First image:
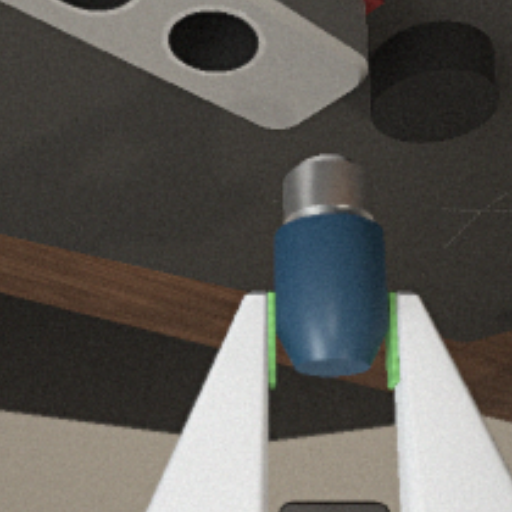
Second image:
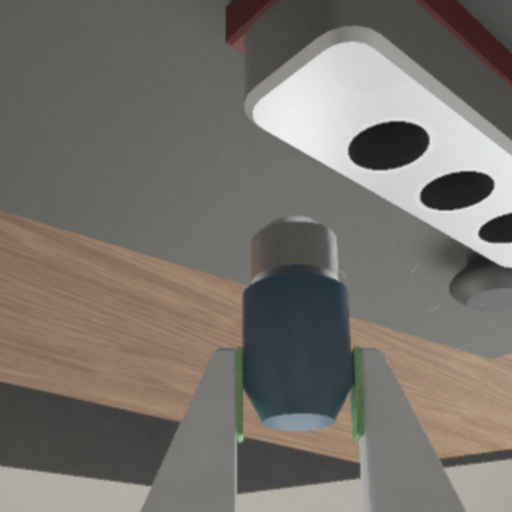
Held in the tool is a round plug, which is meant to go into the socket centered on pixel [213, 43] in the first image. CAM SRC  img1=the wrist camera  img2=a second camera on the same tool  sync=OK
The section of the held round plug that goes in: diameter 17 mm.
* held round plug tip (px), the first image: (327, 170)
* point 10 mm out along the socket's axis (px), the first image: (212, 87)
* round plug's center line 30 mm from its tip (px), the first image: (331, 318)
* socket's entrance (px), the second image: (388, 146)
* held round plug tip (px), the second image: (293, 231)
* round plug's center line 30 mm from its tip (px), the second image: (297, 374)
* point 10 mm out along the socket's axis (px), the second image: (391, 186)
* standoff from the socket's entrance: 24.3 mm
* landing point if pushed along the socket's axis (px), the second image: (290, 128)
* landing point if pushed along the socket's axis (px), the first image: (324, 64)
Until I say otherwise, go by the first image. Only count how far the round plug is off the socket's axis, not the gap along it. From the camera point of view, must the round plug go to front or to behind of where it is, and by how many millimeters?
To front, 6.5 mm
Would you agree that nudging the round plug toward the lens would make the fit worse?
No
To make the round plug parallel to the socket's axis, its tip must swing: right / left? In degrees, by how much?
0°
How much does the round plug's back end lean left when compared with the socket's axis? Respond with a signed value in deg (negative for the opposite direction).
0
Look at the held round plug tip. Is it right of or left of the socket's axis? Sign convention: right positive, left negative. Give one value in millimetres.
21.9
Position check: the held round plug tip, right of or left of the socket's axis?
right
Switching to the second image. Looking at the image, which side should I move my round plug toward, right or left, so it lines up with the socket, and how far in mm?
Right, 20.5 mm
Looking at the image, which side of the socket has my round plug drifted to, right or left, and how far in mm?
Left, 20.5 mm
